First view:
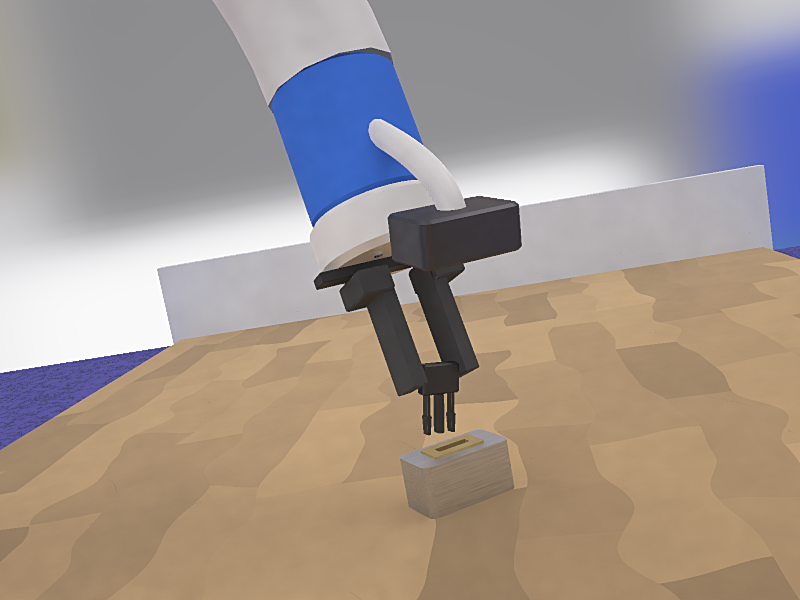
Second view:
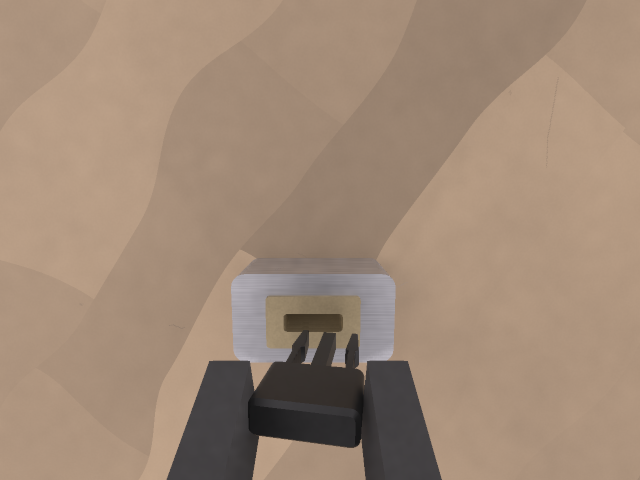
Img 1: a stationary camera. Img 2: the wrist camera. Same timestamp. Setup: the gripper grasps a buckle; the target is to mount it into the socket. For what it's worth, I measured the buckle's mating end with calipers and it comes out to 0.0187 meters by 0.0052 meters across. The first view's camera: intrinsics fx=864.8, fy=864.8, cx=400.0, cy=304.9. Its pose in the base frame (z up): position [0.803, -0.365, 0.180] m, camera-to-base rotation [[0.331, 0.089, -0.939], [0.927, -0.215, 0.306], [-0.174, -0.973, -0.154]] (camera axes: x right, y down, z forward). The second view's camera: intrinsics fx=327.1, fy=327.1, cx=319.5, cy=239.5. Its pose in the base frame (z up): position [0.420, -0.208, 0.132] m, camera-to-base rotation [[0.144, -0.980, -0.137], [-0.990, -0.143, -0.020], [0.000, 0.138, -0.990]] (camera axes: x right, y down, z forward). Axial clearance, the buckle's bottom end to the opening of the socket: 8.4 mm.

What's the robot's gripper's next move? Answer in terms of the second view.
Swing the buckle's rear end 10° to the right, pivoting on its tip. Shift the buckle 5.3 mm to the left and 2.1 mm toward the viewer. Then guide it straight in.
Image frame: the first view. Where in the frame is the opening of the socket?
(452, 445)
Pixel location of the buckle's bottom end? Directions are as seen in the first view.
(439, 432)
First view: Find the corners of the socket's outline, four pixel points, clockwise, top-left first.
(433, 449), (464, 438), (470, 441), (439, 451)
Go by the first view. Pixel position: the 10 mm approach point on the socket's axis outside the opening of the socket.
(448, 427)
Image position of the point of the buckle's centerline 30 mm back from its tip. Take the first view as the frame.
(438, 377)
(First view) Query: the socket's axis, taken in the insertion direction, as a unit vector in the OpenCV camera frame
[0.17, 0.97, 0.15]
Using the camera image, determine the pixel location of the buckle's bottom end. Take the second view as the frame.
(330, 340)
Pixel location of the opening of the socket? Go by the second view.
(313, 322)
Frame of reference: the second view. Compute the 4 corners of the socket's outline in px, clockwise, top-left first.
(283, 314), (342, 314), (342, 331), (283, 331)
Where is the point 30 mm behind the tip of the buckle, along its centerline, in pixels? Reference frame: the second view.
(309, 400)
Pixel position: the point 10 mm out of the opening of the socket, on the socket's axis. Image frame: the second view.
(312, 335)
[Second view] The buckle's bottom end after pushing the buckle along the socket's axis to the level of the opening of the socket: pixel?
(329, 328)
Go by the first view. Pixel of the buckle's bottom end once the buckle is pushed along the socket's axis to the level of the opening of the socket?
(441, 447)
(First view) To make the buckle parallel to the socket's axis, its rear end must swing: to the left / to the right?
left
